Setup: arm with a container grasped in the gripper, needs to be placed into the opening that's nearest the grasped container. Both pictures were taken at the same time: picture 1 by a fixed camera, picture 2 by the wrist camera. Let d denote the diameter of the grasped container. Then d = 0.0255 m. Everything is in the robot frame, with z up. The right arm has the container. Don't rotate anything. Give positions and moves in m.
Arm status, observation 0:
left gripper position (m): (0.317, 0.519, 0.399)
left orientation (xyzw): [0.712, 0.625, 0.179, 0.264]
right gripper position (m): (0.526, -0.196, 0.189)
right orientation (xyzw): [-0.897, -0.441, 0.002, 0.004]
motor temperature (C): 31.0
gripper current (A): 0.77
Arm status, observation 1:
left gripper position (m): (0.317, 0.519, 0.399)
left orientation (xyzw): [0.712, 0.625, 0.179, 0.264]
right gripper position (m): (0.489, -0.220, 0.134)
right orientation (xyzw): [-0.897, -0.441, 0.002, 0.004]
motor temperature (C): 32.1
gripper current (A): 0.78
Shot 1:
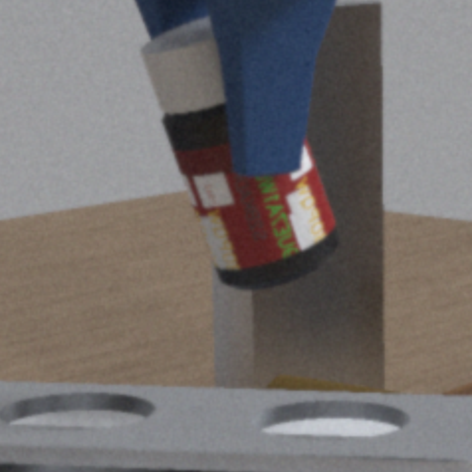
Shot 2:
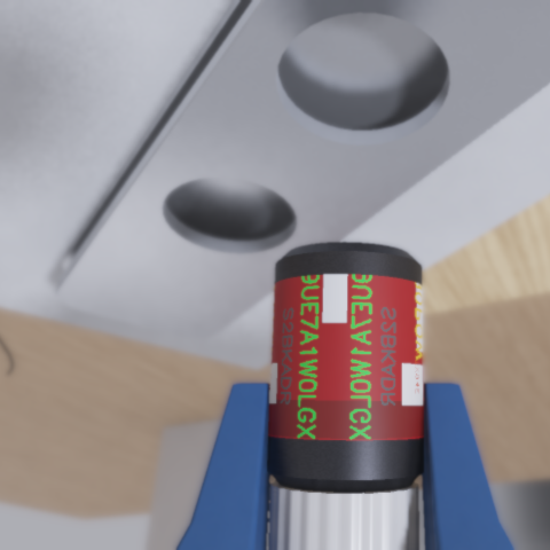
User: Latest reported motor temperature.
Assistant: 32.1 C

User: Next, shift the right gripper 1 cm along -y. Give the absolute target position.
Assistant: (0.489, -0.230, 0.134)

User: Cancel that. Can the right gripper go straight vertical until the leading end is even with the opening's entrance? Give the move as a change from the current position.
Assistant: (0.000, 0.000, -0.032)
